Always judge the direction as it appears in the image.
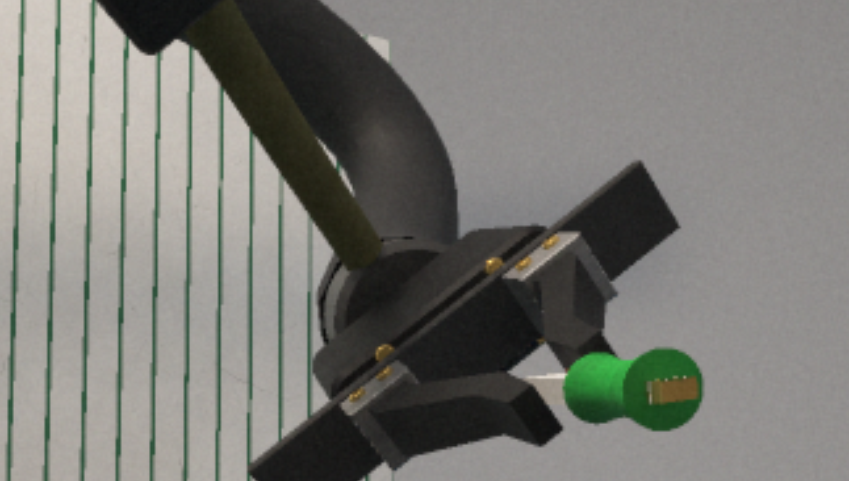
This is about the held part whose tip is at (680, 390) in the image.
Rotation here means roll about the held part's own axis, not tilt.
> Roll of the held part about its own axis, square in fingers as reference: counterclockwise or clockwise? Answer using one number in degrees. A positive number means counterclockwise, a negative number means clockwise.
-31
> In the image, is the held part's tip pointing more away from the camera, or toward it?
Toward
